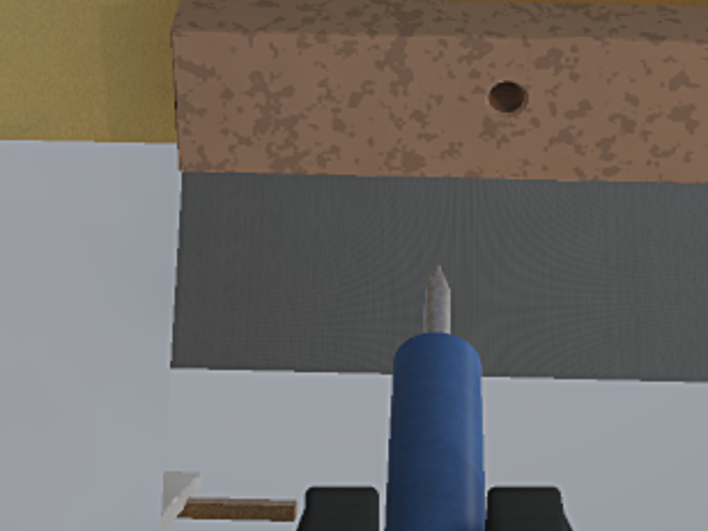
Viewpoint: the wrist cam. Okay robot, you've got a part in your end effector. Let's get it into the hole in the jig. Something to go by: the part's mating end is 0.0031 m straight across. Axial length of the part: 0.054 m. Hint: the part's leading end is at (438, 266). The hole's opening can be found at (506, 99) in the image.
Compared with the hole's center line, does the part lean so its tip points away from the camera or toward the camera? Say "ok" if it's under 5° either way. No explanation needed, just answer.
ok

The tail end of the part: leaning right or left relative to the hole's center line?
left
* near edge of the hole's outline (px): (505, 83)
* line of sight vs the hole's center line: 32°
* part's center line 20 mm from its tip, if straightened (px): (443, 383)
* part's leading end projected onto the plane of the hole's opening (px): (430, 102)
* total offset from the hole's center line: 12 mm
